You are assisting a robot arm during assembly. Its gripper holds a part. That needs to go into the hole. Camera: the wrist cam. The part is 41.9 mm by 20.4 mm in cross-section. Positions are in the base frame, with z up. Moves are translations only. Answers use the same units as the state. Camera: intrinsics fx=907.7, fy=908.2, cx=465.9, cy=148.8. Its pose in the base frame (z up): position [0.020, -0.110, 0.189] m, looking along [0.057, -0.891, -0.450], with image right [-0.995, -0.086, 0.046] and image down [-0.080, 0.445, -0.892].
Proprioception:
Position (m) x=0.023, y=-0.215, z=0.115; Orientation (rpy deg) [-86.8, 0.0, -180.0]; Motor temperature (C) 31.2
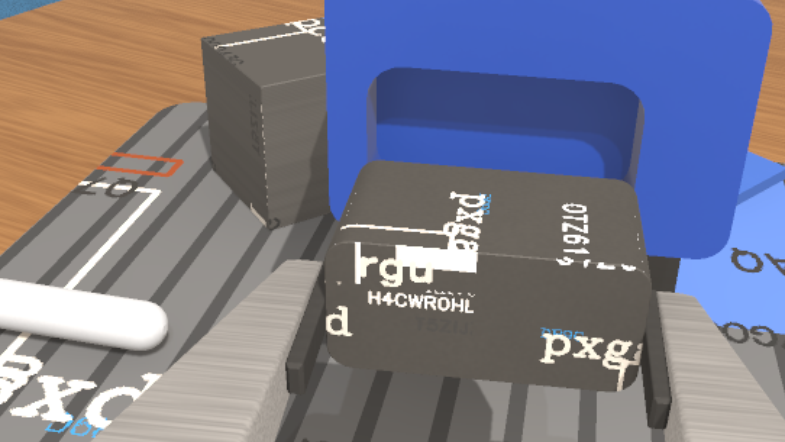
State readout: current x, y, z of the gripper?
x=0.023, y=-0.215, z=0.115
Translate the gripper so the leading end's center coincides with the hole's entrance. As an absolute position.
x=0.023, y=-0.238, z=0.118
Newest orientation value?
[-86.8, 0.0, -180.0]
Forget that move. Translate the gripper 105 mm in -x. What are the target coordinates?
x=-0.082, y=-0.215, z=0.115
